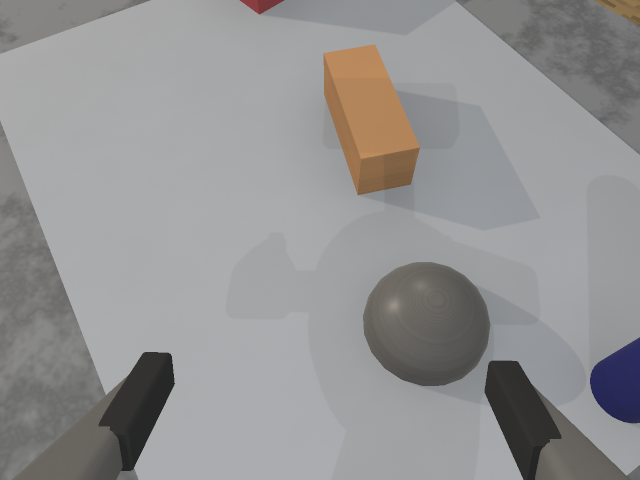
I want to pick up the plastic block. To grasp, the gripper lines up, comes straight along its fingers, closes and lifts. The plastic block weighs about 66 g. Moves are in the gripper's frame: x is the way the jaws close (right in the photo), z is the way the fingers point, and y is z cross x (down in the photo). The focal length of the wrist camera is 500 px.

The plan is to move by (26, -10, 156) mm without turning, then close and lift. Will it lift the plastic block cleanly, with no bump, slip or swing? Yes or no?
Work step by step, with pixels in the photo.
Open fingertips: (310, 179) and (453, 181)
Their height above the table: 12 mm
Way in: clear.
The fingers overlap it by 4 mm from their tips.
They only catch its edge, so the first finger pushes it aside.
Answer: No

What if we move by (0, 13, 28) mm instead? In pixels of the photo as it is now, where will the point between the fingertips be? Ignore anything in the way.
(329, 354)

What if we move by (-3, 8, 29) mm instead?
(319, 336)

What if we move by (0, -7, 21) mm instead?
(330, 306)

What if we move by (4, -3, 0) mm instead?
(346, 361)

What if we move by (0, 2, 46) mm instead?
(330, 292)

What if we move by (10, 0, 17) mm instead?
(366, 336)

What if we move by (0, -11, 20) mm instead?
(331, 291)
